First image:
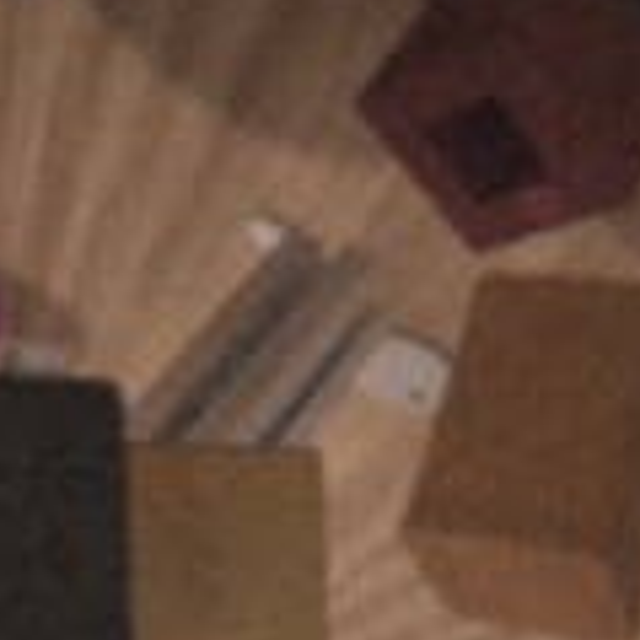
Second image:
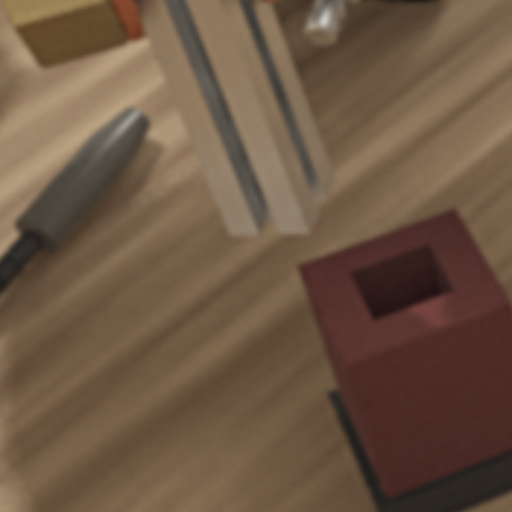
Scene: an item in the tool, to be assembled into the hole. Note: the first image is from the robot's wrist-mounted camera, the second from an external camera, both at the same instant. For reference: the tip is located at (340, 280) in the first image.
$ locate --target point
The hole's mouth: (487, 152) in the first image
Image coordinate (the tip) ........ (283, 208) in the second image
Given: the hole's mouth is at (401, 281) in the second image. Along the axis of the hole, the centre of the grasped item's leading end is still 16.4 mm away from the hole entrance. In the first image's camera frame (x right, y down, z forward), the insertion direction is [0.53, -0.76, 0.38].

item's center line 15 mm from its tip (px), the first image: (256, 381)
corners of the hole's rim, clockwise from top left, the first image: (417, 128), (494, 93), (557, 178), (479, 206)
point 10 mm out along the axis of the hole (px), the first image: (448, 212)
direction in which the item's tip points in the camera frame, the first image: [0.59, -0.72, 0.36]
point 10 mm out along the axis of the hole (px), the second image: (384, 220)
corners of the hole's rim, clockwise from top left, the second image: (349, 272), (428, 243), (455, 290), (373, 321)
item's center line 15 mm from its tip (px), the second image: (242, 104)
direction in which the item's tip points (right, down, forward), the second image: [0.18, 0.76, 0.62]
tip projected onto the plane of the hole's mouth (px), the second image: (317, 310)
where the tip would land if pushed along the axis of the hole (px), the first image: (409, 180)

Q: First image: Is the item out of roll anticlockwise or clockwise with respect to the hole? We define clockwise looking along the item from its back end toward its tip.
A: clockwise

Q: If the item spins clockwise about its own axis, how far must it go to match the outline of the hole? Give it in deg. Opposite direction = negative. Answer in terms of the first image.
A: -34

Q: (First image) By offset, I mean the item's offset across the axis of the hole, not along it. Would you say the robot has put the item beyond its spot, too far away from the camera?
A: Yes

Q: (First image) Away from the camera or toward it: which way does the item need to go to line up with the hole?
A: toward

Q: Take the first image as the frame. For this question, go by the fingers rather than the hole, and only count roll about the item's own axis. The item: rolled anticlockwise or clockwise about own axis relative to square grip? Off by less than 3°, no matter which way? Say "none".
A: clockwise
